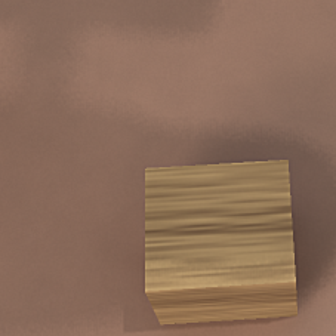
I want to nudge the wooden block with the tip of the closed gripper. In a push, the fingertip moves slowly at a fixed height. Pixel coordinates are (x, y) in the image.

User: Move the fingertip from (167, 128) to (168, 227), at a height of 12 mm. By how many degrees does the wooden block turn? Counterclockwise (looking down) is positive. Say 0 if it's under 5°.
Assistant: 21
